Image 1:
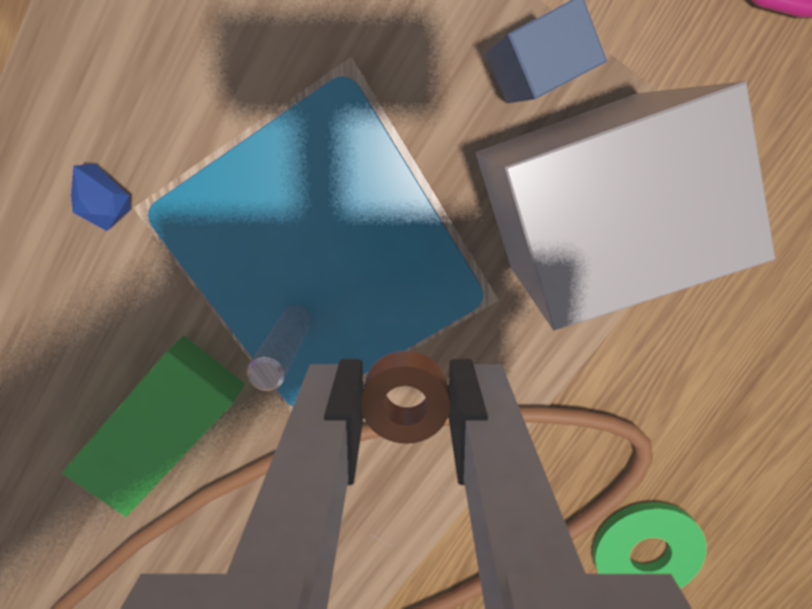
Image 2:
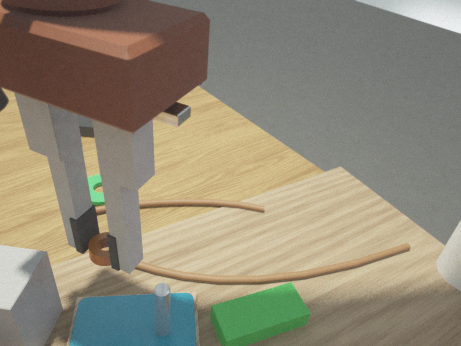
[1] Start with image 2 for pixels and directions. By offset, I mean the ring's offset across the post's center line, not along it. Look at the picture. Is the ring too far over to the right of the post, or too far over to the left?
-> left

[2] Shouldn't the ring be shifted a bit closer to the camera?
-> Yes

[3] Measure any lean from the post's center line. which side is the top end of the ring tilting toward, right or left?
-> right

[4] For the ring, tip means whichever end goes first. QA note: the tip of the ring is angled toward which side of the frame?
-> Left
